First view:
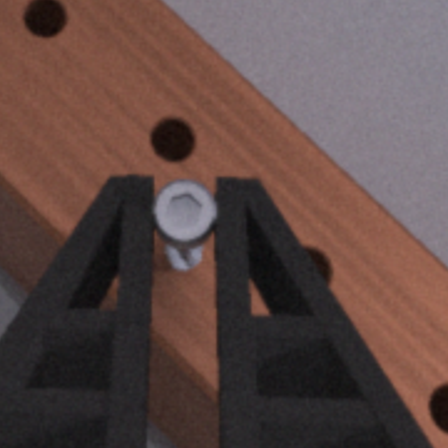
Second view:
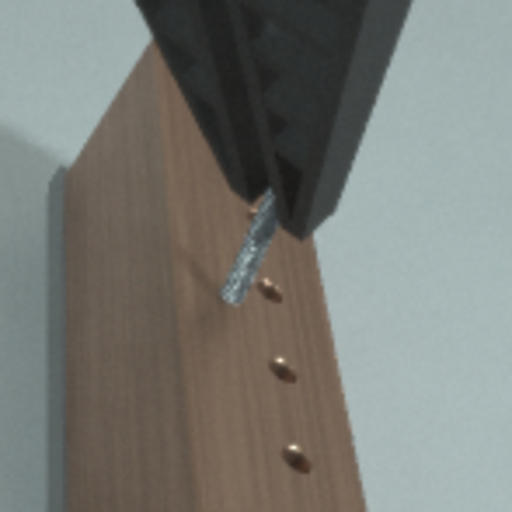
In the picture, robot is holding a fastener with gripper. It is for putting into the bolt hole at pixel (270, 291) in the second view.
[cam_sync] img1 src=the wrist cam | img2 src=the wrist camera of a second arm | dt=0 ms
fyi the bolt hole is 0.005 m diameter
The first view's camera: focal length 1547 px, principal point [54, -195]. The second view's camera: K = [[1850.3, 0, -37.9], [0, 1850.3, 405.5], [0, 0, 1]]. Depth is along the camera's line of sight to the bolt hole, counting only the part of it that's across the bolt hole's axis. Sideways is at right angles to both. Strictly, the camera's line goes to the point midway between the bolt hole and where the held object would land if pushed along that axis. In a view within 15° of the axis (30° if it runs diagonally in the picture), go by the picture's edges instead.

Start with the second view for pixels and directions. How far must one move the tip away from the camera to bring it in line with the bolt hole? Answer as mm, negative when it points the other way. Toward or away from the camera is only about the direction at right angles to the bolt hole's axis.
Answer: 12
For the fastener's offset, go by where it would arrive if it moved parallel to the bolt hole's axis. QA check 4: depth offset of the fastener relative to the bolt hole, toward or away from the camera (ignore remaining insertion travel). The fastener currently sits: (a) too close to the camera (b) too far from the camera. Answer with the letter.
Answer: a
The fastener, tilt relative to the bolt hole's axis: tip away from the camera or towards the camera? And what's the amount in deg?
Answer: Towards, 1°
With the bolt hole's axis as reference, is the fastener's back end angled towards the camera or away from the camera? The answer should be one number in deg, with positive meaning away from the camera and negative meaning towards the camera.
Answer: 1
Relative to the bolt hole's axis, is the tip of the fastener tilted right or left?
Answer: Right
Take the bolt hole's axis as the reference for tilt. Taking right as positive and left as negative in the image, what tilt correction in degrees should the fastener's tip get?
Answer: -10°
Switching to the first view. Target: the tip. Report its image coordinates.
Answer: [184, 252]
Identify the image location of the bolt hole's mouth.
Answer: [173, 139]
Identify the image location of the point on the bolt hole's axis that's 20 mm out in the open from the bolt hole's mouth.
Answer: [205, 88]
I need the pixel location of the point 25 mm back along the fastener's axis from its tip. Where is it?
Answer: [184, 212]
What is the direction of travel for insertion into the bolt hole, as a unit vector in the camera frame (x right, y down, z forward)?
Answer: [-0.10, 0.45, 0.89]
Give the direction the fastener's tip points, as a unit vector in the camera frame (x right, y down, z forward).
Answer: [0.07, 0.42, 0.91]
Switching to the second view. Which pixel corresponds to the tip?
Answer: [231, 297]
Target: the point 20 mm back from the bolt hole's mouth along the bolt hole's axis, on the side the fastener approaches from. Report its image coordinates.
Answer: [340, 197]
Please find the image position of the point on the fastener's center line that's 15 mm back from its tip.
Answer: [269, 215]
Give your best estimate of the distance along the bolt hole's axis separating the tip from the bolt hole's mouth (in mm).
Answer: 1 mm
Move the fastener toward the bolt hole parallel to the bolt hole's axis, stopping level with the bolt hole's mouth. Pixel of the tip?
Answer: [226, 304]
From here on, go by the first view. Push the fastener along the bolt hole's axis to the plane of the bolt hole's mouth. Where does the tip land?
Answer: [181, 254]
